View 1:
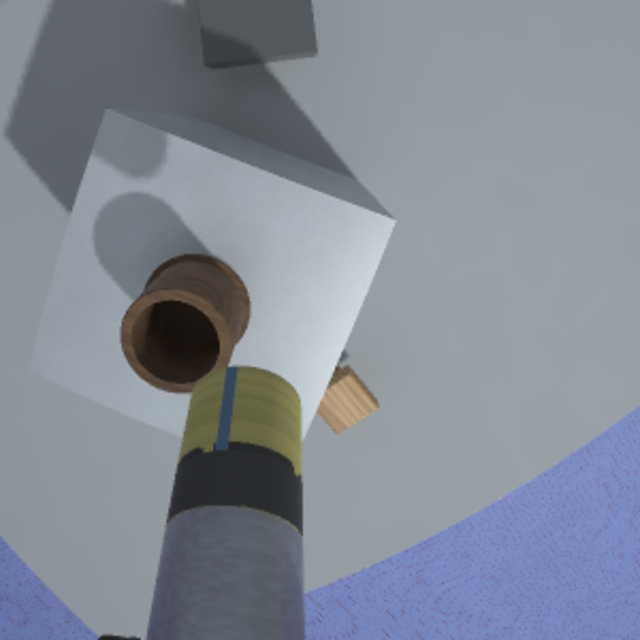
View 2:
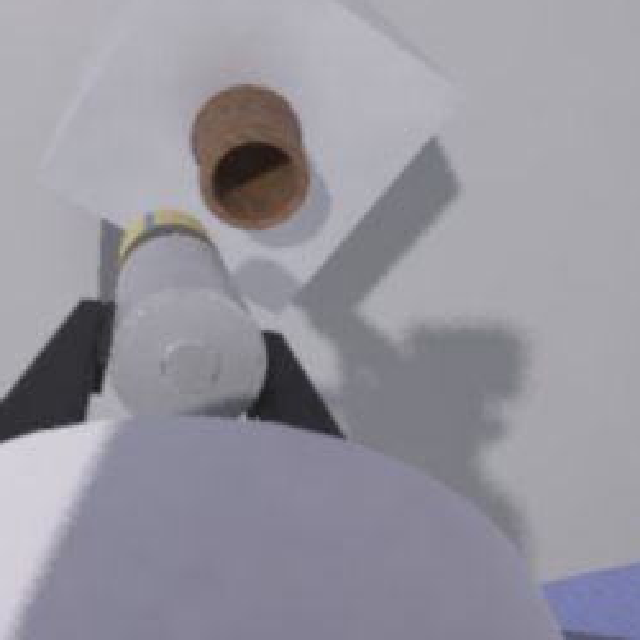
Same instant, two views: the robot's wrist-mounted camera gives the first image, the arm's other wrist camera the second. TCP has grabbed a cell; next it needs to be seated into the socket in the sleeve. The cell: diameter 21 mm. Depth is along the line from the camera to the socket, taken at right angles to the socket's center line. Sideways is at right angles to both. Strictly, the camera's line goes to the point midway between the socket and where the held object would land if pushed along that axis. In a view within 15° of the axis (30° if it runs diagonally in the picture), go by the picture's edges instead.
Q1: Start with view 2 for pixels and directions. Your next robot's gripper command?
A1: Swing the cell's back end 5 degrees to the left and 18 degrees away from the viewer, pivoting on its tip. Move the cell 23 mm to the right and 3 mm away from the viewer. Then push it straight in.
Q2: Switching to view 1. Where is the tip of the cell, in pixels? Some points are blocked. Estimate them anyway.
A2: (245, 404)
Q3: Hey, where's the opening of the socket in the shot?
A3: (174, 343)
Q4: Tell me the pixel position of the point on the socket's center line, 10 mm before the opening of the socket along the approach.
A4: (166, 357)
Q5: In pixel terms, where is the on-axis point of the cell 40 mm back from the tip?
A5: (230, 589)
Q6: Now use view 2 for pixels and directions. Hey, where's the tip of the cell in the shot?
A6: (167, 255)
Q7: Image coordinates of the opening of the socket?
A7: (254, 182)
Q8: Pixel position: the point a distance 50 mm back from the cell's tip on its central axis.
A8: (180, 321)
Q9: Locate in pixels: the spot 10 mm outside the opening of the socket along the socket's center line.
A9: (257, 198)
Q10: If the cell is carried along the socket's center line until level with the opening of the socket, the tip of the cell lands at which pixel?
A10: (169, 179)
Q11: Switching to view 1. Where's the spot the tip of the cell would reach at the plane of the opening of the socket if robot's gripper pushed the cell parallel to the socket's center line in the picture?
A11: (260, 331)
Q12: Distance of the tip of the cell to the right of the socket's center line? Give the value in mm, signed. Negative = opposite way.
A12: +19
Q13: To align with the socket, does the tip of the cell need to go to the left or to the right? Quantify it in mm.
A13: Left, 19 mm
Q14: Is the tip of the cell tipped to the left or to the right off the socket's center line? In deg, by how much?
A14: Left, 7 degrees
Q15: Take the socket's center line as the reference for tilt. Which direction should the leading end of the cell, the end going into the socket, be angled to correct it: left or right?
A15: right
